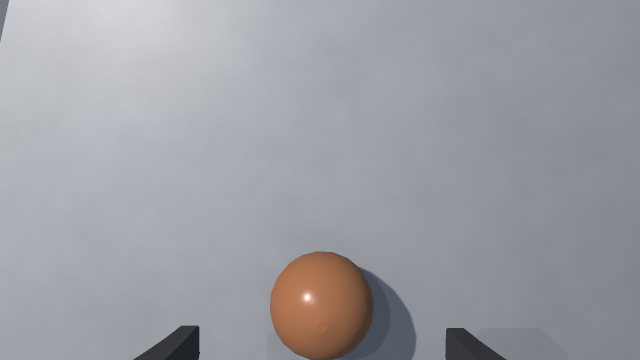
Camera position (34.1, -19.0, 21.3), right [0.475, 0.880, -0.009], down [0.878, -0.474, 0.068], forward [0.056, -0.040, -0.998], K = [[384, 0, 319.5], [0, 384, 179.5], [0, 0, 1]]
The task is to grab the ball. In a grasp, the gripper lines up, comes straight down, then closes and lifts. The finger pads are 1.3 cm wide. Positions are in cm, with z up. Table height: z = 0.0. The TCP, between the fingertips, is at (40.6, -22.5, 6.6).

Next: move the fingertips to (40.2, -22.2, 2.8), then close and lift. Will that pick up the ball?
Yes

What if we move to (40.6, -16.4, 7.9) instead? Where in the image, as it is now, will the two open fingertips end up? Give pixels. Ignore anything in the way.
(338, 279) and (613, 281)

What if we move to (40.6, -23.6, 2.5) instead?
(207, 310) and (401, 312)

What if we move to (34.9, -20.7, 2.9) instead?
(198, 185) and (400, 186)

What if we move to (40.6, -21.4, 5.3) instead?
(233, 313) and (461, 315)

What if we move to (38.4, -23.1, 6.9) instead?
(155, 302) and (408, 304)
